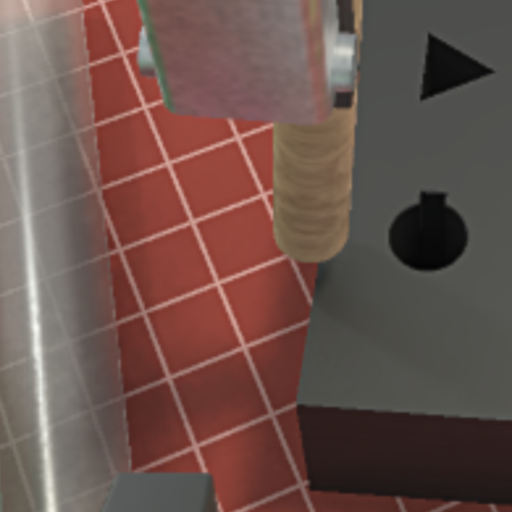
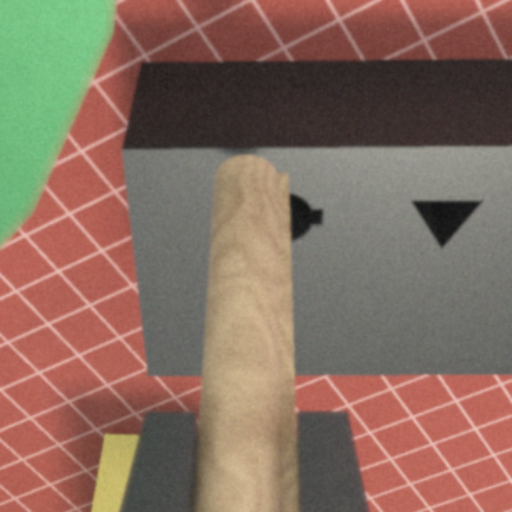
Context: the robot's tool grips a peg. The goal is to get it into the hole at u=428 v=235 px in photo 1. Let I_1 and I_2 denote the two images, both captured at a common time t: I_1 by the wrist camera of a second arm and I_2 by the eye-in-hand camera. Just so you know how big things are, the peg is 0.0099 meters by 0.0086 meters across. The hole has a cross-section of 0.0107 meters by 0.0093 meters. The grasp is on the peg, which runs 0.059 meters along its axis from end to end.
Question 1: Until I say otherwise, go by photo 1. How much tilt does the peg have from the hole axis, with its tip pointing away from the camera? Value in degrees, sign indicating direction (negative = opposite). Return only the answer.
1
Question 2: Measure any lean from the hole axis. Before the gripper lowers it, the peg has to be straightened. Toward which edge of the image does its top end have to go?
Left
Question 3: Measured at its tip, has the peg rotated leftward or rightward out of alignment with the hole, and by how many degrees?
Leftward, 4°
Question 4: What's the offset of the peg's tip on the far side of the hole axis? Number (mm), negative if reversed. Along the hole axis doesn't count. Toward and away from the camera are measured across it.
-2.3
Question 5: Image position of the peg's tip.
(311, 229)
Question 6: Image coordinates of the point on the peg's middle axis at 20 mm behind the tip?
(314, 138)
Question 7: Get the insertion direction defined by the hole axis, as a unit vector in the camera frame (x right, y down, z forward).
[-0.05, 0.62, 0.78]
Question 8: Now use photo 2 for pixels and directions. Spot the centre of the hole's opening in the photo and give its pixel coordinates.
(281, 218)
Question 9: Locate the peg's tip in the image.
(246, 179)
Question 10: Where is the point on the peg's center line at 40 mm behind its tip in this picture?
(240, 436)
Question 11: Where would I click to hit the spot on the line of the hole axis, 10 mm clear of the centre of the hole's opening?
(282, 263)
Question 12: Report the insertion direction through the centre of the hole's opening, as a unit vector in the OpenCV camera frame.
[0.01, -0.55, 0.83]
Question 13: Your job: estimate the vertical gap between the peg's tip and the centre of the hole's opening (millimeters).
7.9 mm
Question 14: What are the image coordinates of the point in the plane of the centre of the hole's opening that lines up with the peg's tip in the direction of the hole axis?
(247, 146)
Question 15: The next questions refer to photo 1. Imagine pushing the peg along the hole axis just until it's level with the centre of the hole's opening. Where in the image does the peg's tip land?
(315, 262)
